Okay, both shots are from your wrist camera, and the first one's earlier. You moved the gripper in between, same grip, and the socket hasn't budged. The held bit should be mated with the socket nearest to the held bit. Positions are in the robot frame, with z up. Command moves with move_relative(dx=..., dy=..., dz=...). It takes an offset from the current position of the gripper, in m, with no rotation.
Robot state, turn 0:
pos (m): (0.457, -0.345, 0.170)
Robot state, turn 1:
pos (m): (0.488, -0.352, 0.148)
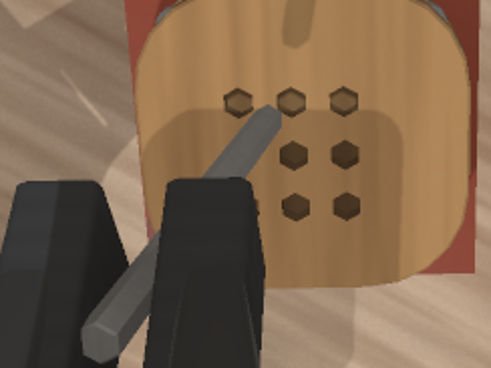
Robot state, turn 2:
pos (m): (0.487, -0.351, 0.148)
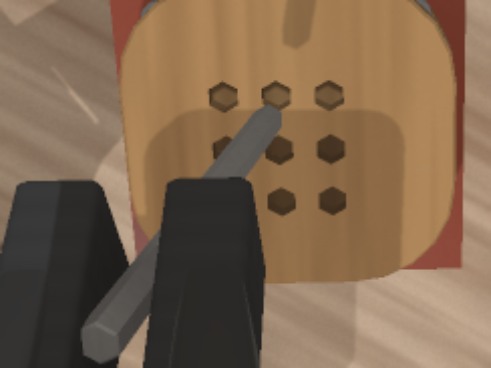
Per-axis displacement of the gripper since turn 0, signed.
(0.030, -0.006, -0.022)
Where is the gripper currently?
(0.487, -0.351, 0.148)
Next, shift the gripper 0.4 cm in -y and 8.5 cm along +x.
move_relative(dx=0.085, dy=-0.004, dz=0.000)
